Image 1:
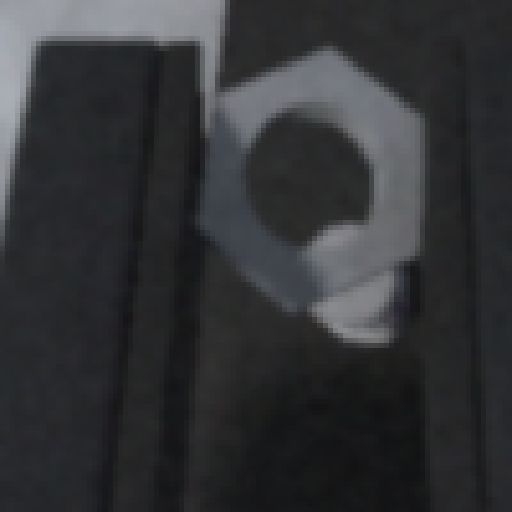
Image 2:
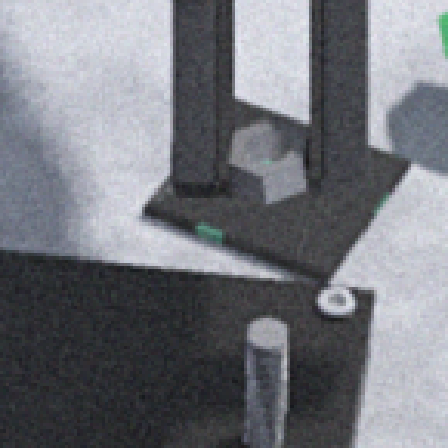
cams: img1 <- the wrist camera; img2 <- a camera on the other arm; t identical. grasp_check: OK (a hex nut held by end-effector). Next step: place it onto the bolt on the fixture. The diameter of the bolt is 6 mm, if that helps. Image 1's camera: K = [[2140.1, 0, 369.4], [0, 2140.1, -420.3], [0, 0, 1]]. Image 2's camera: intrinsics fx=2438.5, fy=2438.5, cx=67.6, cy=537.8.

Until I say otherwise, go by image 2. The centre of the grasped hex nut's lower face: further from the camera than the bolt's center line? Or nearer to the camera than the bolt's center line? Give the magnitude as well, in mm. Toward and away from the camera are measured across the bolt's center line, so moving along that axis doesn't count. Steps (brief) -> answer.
Bottom at [273, 176], bolt at [267, 332]
Gap along the axis ≈ 31.0 mm
Pushed straight on, it lands at [267, 340]
Its miss has a component of 7.2 px nearer to the camera
Scale that way ≈ 5.24 px/mm
Offset = 7.2 / 5.24 = 1.4 mm
=> nearer, 1.4 mm
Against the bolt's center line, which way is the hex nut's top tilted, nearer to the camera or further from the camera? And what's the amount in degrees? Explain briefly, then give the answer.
Bottom at [273, 176]
10 mm back along its center line: [263, 117]
If it were straight, that would be at [275, 117]
The difference has a component of 0.2 px further from the camera
At about 5.35 px/mm, that's 0.2 / 5.35 = 0.0 mm
Its top leans asin(0.0 / 10) = 0° that way
=> 0°
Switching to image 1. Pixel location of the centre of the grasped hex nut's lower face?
[307, 188]
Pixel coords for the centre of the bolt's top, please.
[348, 273]
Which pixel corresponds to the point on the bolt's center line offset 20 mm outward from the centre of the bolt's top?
[324, 242]
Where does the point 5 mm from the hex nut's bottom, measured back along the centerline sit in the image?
[314, 175]
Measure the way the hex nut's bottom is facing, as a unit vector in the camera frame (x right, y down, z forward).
[-0.10, 0.38, 0.92]
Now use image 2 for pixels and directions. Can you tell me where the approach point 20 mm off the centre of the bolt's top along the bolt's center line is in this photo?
[271, 229]
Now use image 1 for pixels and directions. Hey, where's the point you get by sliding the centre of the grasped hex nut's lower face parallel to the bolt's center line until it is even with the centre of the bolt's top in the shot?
[348, 249]
